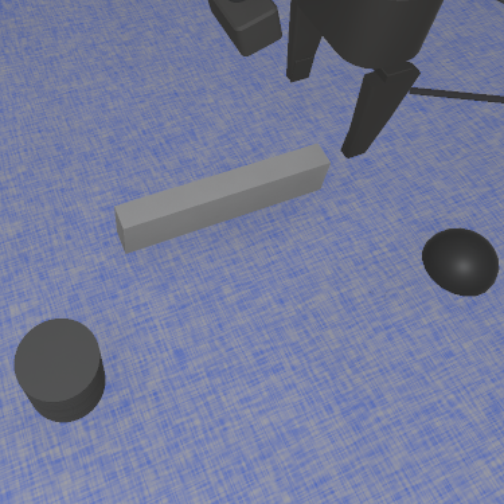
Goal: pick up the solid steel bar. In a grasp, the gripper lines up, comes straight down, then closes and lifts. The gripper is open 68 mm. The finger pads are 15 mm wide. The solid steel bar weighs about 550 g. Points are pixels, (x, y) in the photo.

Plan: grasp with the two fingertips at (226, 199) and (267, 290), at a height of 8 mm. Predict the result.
A finger hits the solid steel bar on the way in.
